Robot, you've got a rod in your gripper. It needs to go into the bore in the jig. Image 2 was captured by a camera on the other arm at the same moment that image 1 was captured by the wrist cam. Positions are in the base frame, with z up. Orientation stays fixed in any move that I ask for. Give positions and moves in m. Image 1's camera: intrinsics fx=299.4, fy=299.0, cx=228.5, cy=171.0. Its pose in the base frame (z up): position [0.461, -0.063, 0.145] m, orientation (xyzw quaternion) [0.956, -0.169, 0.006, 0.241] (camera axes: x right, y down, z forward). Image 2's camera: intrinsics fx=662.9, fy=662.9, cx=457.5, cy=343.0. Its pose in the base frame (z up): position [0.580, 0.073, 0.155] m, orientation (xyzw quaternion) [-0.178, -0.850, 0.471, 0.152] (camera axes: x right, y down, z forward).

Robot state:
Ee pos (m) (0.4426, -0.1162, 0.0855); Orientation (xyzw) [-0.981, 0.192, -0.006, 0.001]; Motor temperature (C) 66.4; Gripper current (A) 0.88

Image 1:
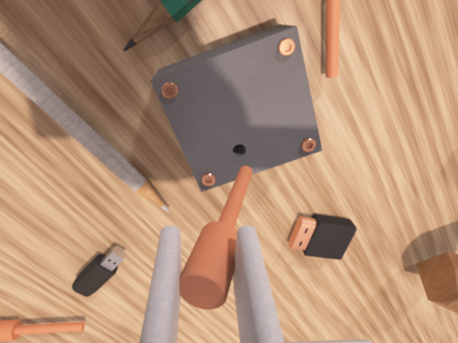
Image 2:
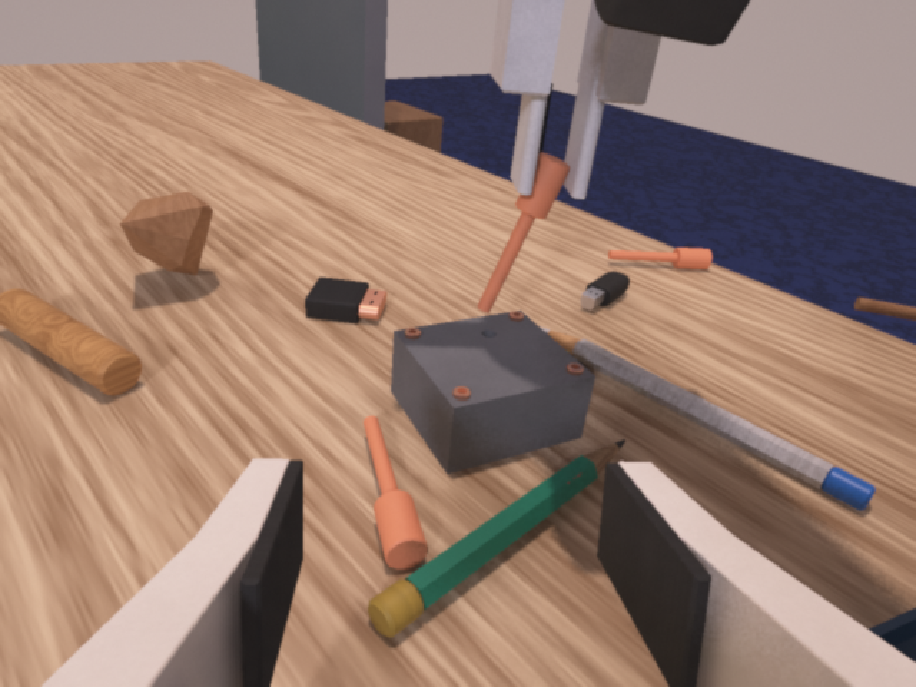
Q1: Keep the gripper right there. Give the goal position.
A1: (0.4426, -0.1162, 0.0855)
